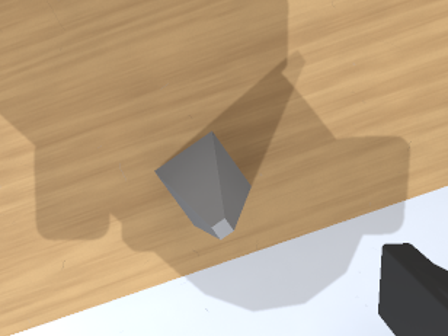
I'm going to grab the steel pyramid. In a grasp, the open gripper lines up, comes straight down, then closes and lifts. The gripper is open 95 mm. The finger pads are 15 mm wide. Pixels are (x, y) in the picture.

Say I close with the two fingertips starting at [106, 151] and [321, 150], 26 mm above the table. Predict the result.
It slips out as the fingers close.
